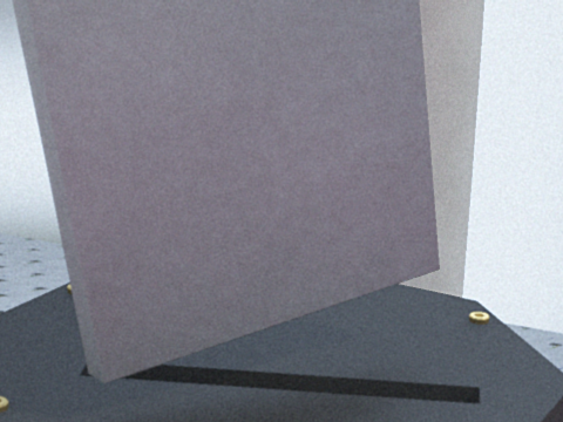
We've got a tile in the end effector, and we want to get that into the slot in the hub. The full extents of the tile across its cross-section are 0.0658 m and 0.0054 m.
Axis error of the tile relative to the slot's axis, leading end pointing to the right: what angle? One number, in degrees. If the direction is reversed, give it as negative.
9
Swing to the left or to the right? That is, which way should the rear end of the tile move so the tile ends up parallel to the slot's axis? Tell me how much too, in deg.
Right, 9°
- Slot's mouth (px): (282, 381)
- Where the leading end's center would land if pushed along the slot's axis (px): (274, 381)
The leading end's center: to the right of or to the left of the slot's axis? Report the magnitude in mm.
Left, 1 mm
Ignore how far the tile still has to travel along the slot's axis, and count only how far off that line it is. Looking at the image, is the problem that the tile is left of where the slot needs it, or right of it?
It's left of it.
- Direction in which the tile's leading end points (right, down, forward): [0.08, 0.89, 0.44]
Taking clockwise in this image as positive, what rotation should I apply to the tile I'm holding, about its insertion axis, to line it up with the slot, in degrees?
+38°
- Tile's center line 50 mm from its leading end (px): (234, 10)
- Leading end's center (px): (276, 318)
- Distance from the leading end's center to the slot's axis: 1 mm
